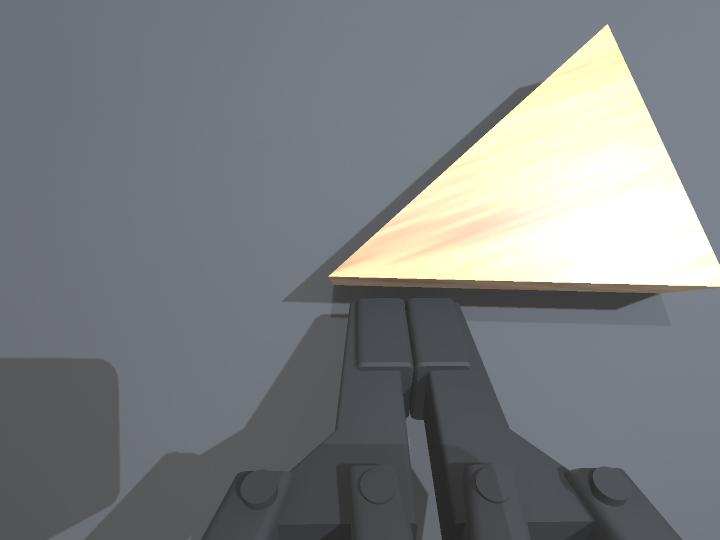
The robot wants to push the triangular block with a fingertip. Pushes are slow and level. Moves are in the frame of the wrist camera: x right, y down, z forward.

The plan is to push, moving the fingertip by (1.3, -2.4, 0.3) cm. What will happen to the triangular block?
It slides, and turns clockwise by about 25° (seen from above).

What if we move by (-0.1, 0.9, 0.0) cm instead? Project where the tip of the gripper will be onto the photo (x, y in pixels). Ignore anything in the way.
(398, 365)

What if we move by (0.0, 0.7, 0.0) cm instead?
(403, 356)
